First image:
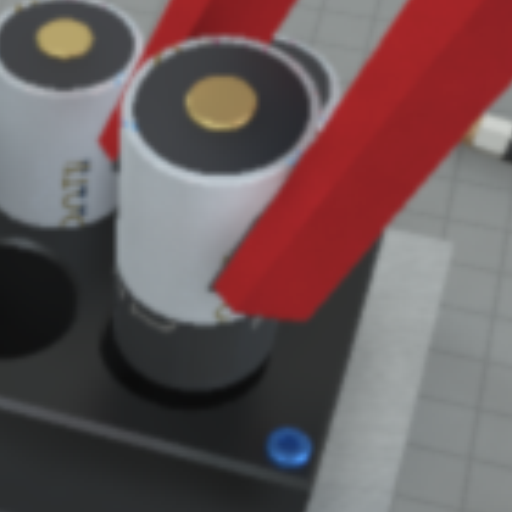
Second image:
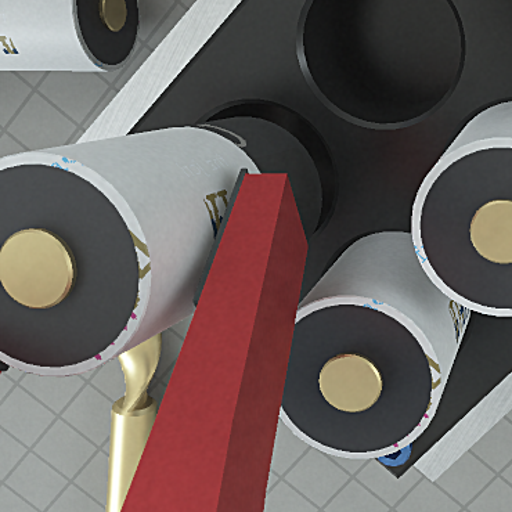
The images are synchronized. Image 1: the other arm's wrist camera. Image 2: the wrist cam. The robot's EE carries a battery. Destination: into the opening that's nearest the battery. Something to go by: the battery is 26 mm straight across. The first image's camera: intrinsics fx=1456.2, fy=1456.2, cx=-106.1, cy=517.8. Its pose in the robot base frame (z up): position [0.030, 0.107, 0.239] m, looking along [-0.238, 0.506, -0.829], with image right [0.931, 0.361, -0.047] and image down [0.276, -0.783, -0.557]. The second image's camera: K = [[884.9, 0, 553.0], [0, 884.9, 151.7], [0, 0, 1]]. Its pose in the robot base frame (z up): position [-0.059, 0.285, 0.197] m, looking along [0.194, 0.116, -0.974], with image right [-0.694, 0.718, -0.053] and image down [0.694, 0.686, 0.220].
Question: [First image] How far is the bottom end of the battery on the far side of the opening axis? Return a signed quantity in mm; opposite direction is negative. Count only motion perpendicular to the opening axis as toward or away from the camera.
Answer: +0.8

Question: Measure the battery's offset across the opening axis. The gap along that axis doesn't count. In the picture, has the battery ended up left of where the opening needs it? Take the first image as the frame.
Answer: No

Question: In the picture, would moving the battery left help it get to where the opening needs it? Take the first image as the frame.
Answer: Yes

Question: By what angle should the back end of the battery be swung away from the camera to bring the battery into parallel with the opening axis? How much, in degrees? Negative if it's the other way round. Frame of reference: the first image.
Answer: +7.0

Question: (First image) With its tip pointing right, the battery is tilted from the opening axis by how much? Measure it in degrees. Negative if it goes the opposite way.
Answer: +2.0

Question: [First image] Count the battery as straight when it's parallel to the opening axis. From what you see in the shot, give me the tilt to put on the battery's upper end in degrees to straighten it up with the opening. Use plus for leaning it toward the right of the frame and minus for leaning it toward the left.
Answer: 2.0°
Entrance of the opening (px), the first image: (184, 343)
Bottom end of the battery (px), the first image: (193, 324)
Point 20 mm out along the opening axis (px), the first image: (199, 258)
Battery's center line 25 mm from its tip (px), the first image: (206, 226)
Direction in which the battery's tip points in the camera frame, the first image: [0.11, 0.46, 0.88]
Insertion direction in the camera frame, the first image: [0.05, 0.56, 0.83]
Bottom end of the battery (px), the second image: (248, 193)
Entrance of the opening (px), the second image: (257, 180)
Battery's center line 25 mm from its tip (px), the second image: (165, 223)
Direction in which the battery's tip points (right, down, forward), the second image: [0.13, -0.12, 0.98]
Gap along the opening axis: 4.2 mm
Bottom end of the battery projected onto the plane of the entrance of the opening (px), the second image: (258, 187)
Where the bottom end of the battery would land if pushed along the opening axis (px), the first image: (190, 340)

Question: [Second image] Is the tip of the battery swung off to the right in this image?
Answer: Yes.

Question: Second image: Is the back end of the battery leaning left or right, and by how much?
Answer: Left, 4.4°
